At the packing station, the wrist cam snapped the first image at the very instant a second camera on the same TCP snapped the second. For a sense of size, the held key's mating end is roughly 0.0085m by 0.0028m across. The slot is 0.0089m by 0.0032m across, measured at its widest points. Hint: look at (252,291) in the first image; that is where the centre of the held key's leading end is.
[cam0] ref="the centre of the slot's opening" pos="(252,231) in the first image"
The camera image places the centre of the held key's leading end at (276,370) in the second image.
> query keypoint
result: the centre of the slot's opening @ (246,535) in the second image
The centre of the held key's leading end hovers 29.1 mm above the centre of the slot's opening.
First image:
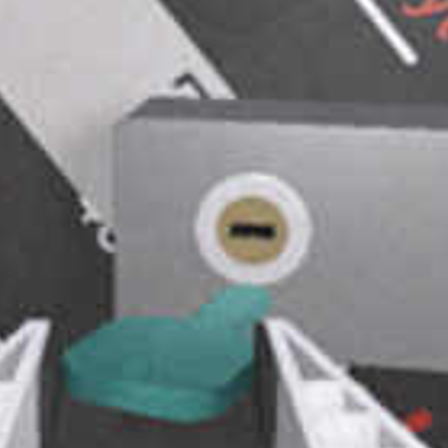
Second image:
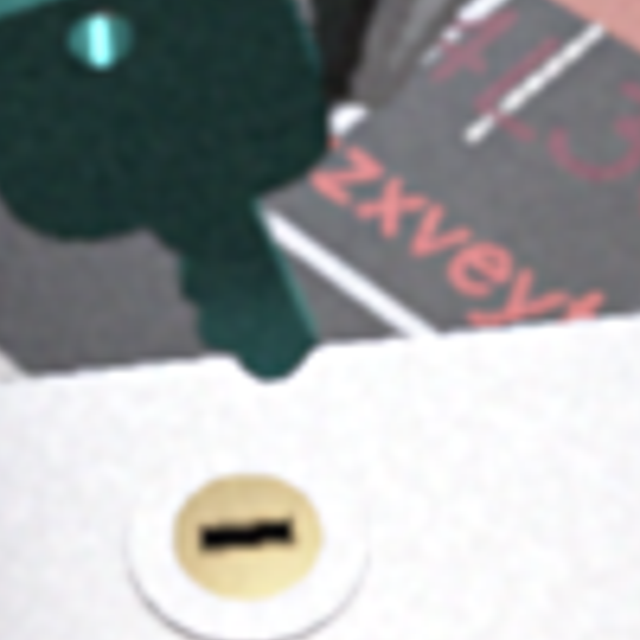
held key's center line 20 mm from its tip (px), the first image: (205,329)
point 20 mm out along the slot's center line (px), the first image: (240,264)
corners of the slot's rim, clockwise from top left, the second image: (197,525), (293,516), (297,546), (200,554)
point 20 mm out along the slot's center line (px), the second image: (240,419)
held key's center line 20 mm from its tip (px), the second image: (201,220)
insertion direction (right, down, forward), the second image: [0.18, 0.51, 0.84]
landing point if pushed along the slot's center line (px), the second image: (281,547)
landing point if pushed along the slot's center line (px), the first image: (267,239)

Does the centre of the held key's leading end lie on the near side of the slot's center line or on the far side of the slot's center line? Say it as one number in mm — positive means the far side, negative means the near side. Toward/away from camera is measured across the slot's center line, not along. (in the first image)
0.7

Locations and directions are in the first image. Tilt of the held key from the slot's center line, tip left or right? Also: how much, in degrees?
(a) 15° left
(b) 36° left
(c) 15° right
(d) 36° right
c

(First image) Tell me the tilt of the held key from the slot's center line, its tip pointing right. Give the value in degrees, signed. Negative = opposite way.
15

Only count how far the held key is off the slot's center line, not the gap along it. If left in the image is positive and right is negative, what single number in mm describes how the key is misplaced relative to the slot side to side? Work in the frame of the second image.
-3.1 mm
